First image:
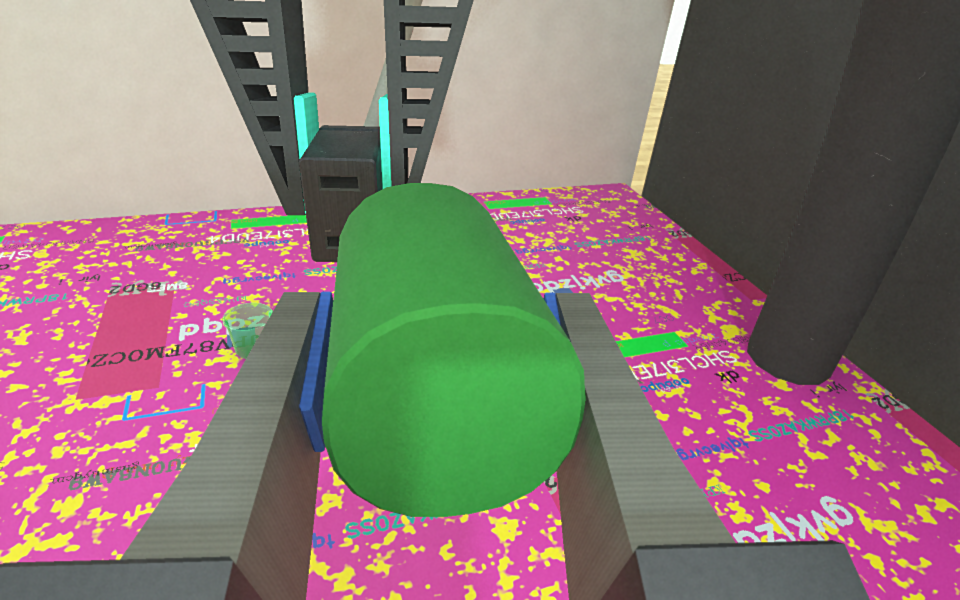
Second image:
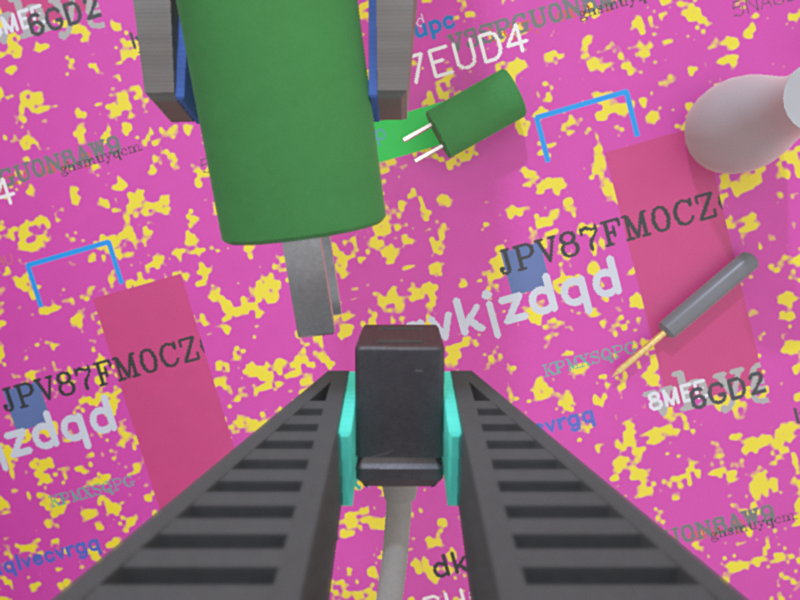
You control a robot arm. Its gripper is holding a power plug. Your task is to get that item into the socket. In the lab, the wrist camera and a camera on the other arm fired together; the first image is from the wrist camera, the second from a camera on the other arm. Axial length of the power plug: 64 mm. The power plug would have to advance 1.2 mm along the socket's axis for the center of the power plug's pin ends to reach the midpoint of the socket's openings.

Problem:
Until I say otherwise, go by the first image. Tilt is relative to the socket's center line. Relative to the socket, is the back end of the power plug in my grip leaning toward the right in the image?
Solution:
Yes
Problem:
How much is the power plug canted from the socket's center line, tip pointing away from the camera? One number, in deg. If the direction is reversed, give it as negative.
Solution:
+7.8
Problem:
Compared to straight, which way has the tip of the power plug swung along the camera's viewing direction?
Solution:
Away from the camera
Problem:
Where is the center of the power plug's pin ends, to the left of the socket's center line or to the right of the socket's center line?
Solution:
Right
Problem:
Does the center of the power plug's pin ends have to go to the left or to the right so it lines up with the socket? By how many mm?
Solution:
Left, 14.2 mm
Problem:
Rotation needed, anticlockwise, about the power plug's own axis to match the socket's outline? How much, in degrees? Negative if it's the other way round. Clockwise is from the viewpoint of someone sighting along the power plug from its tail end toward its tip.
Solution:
0.0
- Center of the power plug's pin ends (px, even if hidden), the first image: (413, 227)
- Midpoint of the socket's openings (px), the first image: (341, 213)
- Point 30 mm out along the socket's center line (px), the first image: (312, 292)
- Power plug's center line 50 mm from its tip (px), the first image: (443, 357)
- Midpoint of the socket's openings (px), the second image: (400, 334)
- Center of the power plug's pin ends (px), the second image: (321, 325)
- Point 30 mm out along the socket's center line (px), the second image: (400, 160)
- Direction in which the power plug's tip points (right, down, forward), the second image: [0.13, 0.96, 0.23]
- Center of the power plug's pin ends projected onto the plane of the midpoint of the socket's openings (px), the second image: (321, 332)
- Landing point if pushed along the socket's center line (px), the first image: (413, 225)
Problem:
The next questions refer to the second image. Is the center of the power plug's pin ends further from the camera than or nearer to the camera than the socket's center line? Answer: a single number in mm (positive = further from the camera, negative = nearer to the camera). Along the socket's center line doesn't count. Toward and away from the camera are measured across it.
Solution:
+3.2
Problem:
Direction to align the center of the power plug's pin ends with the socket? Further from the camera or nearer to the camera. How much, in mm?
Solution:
Nearer, 3.2 mm
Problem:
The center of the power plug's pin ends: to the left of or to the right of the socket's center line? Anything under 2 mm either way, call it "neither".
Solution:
Left
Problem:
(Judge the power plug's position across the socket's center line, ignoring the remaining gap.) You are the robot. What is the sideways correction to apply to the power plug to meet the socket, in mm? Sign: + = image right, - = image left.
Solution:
+13.9 mm
